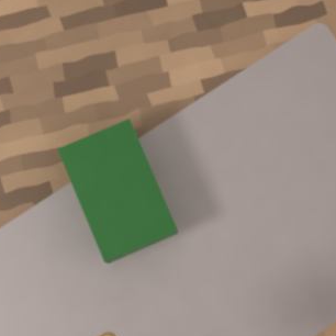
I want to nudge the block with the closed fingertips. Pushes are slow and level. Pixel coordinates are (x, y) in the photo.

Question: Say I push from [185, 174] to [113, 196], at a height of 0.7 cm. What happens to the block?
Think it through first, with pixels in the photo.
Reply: In the photo, it goes mostly left.
The center of mass is at [118, 192].
The push's line passes through the center of mass.
Pushing left, through the center of mass, slides it with almost no turn.
Answer: It slides along with almost no turn.
